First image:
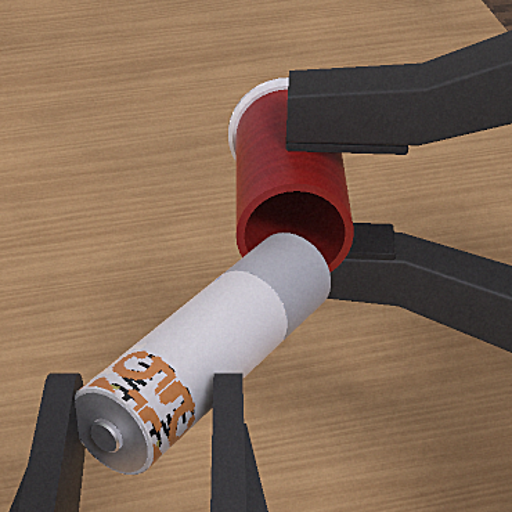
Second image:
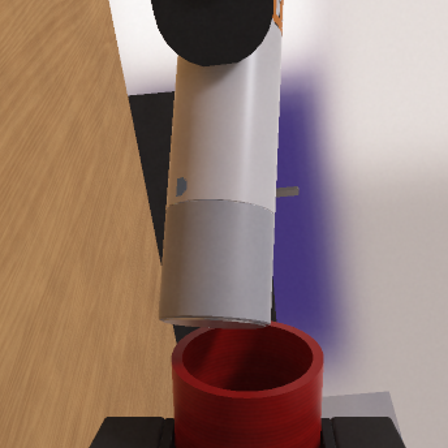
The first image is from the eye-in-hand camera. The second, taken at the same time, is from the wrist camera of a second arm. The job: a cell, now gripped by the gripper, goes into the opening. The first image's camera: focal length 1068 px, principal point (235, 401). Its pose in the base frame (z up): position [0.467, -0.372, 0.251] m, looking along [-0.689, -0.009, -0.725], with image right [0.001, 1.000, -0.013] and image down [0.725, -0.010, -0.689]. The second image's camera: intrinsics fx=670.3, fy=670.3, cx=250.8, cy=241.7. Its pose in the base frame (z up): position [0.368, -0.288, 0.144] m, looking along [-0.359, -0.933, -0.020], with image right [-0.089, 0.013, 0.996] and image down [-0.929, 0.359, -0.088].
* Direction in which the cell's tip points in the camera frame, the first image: [0.54, -0.52, 0.66]
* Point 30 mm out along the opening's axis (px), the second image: (247, 123)
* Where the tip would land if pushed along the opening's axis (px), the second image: (214, 354)
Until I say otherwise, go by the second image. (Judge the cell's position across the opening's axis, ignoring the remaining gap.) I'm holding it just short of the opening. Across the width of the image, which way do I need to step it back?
To the right.
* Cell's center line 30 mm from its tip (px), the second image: (227, 103)
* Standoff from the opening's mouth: 4.3 mm
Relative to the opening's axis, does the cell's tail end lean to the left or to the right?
Right
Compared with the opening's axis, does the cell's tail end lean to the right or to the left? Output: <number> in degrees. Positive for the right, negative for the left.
4
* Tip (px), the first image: (294, 271)
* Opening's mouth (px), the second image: (247, 354)
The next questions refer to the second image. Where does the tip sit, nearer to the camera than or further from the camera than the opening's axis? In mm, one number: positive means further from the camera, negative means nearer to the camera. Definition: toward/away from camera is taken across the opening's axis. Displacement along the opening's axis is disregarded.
0.2
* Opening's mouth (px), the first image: (294, 235)
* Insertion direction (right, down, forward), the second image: [0.00, 0.93, 0.36]
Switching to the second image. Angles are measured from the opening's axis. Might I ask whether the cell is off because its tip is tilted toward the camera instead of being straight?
Yes
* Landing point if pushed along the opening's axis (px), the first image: (293, 256)
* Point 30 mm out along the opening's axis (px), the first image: (303, 347)
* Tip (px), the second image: (214, 324)
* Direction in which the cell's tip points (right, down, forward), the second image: [-0.05, 0.98, -0.20]
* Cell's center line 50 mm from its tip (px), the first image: (109, 433)
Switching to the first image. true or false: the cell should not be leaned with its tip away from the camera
true
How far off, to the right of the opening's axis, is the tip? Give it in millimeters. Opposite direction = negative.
-0.5
